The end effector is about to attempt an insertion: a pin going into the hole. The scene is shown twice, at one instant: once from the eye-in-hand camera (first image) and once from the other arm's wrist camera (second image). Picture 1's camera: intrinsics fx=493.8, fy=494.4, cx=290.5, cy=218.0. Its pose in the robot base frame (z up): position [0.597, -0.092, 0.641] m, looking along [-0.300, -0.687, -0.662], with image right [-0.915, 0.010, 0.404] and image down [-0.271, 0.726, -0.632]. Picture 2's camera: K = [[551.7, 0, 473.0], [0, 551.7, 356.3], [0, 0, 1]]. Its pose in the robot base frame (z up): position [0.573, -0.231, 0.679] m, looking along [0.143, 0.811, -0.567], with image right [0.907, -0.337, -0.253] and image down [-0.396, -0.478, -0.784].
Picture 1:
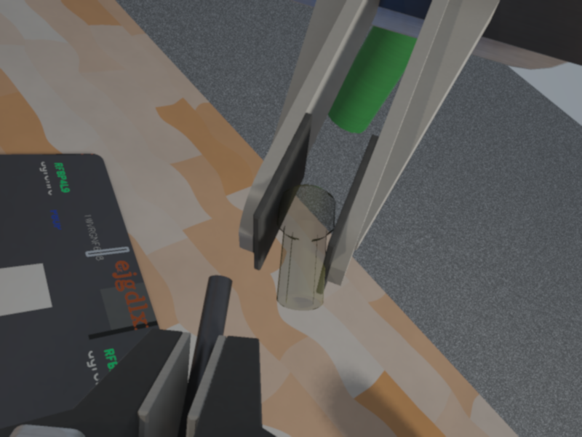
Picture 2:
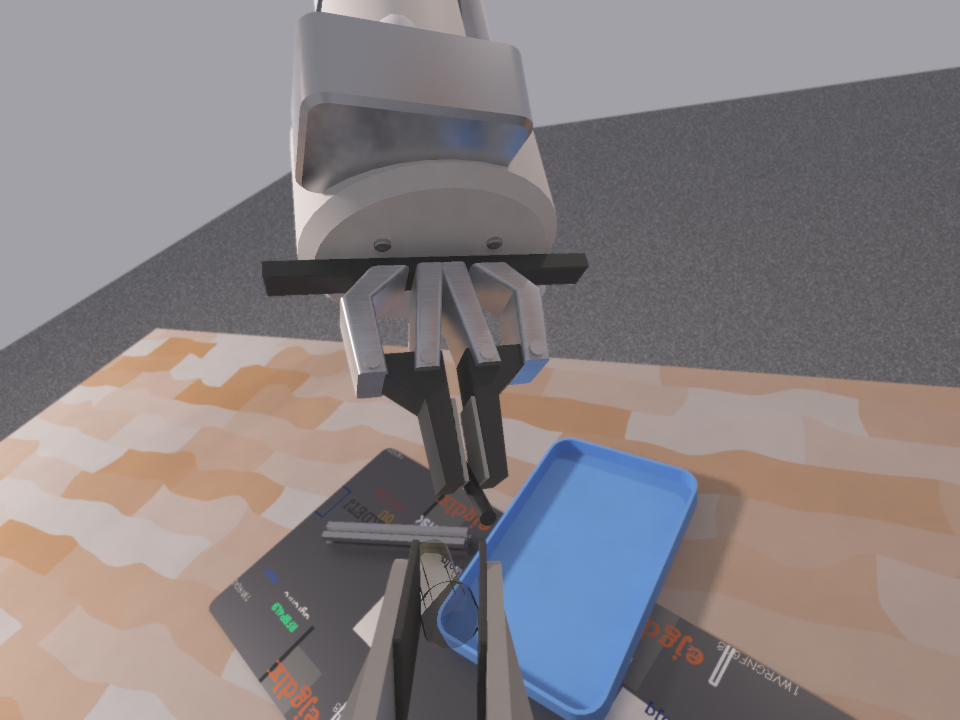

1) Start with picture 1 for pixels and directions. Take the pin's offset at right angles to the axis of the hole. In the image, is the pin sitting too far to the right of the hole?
No
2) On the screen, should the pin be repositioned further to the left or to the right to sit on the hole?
It should be repositioned further to the right.
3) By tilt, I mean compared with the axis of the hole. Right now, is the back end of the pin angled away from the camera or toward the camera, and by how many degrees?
Away from the camera, 1.9 degrees
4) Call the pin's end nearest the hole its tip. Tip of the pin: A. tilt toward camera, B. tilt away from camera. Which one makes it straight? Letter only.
B
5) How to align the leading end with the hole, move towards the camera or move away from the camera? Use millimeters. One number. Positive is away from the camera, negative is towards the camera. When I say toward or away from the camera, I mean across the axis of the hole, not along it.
6.8
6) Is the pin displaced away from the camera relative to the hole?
No
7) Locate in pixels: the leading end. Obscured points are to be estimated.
(220, 279)
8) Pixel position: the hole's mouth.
(299, 302)
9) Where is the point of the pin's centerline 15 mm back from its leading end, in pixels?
(204, 367)
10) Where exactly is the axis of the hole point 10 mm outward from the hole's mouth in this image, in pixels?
(295, 355)
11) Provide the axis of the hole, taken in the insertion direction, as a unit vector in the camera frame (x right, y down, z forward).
[0.08, -0.85, 0.52]
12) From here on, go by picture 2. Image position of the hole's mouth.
(430, 554)
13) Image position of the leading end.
(488, 518)
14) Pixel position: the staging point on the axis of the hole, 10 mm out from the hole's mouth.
(422, 530)
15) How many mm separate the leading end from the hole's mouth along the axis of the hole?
0.2 mm
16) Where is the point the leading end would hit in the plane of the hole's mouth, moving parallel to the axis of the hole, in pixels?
(488, 518)
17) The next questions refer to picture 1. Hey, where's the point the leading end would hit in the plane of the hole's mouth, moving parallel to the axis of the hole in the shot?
(220, 278)
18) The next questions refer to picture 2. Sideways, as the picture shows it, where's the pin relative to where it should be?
Too far right
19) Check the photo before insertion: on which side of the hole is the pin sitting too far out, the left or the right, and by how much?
The right, 16.0 mm
